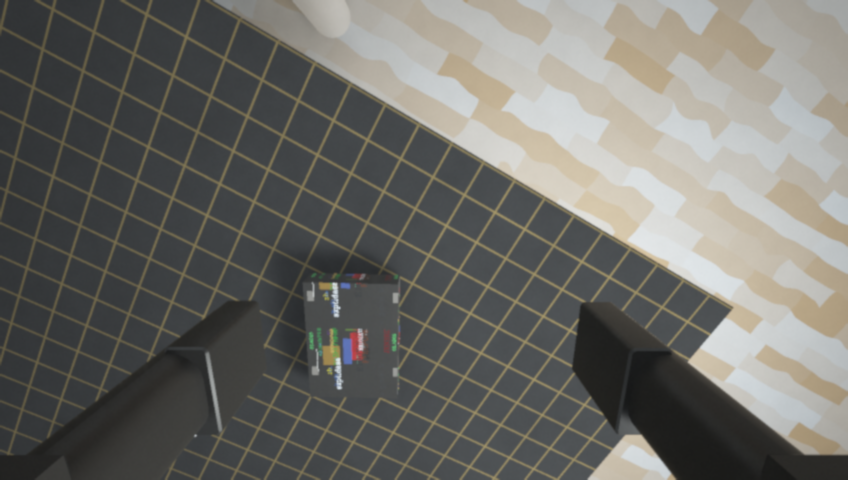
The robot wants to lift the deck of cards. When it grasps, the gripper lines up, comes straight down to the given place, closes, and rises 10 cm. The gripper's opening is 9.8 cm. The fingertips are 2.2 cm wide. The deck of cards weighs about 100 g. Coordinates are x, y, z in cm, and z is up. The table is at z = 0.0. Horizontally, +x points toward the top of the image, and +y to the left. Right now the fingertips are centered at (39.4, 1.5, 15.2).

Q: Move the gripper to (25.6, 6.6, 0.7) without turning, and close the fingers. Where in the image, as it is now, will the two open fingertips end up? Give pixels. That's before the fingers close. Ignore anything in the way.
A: (300, 393) and (418, 393)

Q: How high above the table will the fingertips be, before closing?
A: 0.7 cm

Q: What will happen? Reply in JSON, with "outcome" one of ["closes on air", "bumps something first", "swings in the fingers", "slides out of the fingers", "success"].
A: {"outcome": "success"}
